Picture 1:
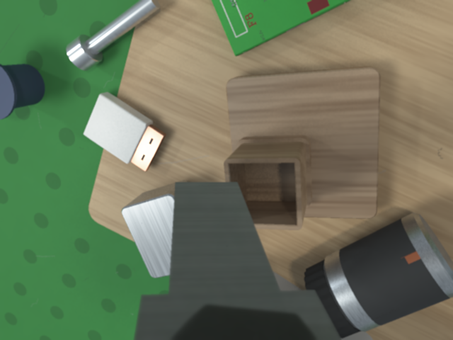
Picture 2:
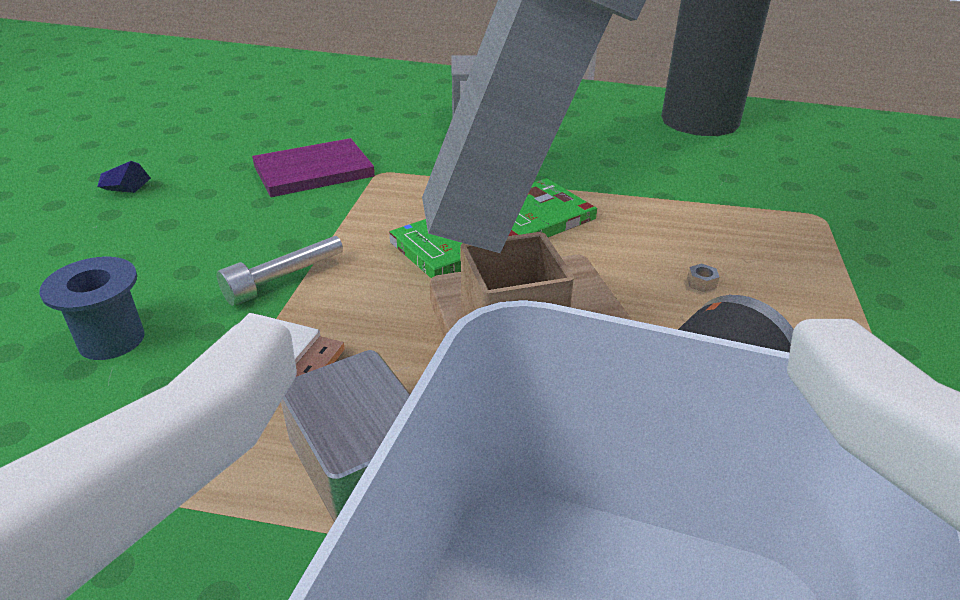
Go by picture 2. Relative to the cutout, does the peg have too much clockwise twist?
Yes.
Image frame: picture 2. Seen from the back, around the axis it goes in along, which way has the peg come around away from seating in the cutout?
Clockwise
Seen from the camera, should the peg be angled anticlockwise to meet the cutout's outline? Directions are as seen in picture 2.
Yes
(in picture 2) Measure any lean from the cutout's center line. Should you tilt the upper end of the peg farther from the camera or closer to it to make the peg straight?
closer
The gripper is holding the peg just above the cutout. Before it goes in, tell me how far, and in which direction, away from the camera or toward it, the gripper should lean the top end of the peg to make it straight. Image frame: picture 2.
5 degrees, toward the camera
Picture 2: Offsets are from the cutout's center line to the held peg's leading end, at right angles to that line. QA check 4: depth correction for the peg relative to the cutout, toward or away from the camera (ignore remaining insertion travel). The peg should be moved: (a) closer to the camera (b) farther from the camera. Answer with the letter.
b
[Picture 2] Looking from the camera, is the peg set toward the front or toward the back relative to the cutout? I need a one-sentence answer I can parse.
It is set toward the front.
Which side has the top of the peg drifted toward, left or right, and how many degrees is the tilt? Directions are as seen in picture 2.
Right, 21°
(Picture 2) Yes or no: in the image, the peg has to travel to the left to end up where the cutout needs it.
No
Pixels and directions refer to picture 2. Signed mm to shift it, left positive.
-20.5 mm
